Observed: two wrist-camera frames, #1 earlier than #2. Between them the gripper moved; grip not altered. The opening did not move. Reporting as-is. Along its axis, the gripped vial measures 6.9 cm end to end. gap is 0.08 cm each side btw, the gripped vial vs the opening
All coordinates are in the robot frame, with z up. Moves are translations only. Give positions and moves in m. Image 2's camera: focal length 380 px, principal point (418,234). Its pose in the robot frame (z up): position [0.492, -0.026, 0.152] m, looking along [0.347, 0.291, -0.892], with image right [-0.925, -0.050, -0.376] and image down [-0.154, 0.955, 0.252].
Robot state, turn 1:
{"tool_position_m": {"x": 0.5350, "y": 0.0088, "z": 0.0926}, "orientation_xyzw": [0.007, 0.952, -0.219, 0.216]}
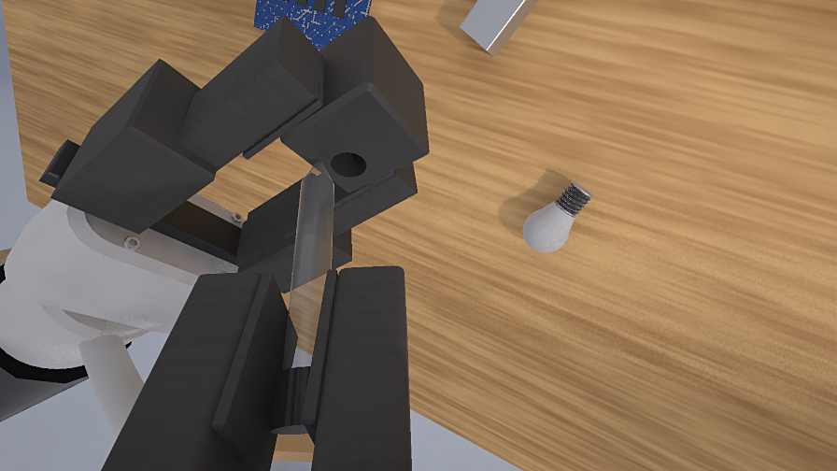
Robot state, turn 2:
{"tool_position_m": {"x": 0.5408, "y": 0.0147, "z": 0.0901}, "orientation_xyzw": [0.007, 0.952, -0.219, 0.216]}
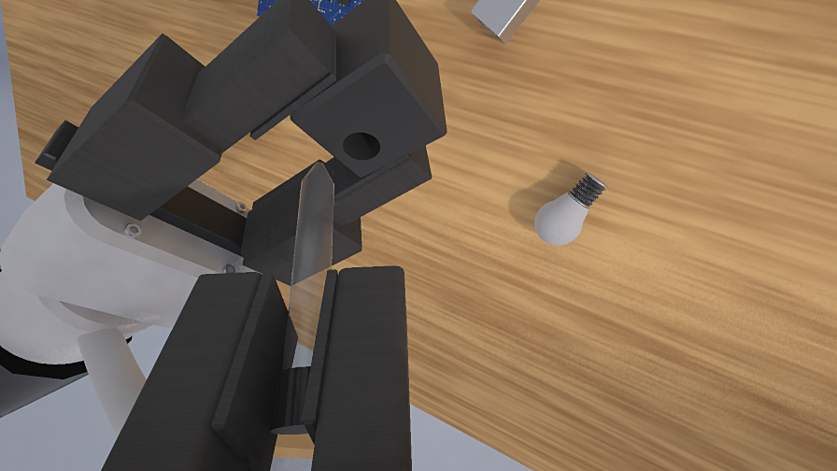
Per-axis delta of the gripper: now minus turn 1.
{"x": 0.0058, "y": 0.0059, "z": -0.0025}
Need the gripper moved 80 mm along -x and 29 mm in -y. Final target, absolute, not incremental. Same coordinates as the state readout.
{"x": 0.4608, "y": -0.0143, "z": 0.0901}
